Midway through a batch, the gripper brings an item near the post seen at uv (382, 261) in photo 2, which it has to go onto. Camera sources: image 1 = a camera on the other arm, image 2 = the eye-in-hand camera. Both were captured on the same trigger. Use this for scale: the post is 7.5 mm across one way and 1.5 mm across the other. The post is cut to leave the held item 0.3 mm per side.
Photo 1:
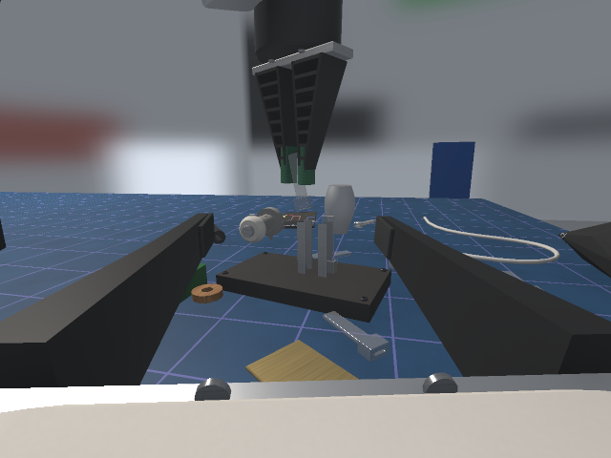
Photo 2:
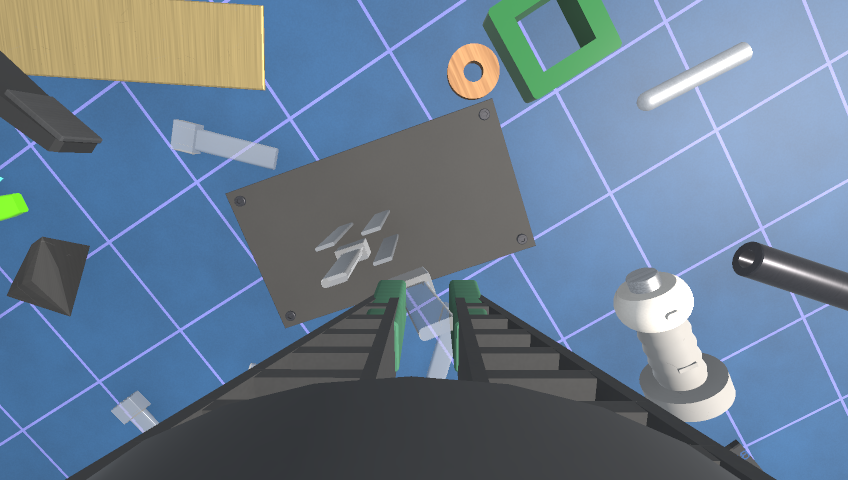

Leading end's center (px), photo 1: [304, 208]
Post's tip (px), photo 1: [307, 219]
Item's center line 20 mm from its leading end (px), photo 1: [299, 185]
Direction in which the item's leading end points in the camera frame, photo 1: [0.19, 0.97, 0.13]
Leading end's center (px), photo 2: [408, 282]
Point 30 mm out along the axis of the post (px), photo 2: [372, 287]
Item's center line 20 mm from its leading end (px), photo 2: [418, 298]
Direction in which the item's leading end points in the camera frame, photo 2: [-0.19, -0.14, 0.97]
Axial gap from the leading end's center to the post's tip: 7.5 mm
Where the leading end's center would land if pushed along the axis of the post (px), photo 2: [409, 276]
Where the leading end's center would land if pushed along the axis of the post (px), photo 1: [304, 217]
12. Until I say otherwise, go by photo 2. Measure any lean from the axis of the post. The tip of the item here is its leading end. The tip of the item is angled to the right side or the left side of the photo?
It is angled to the left side.
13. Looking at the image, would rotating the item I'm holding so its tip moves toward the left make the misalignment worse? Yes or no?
Yes
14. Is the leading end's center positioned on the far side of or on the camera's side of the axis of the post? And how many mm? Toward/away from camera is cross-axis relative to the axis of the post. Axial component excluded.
3.4 mm to the far side
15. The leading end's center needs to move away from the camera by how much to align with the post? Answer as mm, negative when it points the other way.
-3.4
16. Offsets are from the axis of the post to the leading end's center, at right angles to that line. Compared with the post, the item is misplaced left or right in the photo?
Right
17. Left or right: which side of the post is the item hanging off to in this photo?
right
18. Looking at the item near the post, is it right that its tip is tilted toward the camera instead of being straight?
No
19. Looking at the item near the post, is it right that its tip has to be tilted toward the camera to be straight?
Yes
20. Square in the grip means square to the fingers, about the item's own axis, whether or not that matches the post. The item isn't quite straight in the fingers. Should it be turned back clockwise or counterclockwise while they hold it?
It should be turned back clockwise, 18 degrees.
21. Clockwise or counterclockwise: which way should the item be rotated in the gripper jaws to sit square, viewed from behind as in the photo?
Clockwise
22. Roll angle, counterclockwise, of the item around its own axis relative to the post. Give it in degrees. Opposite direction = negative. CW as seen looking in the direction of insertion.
-1
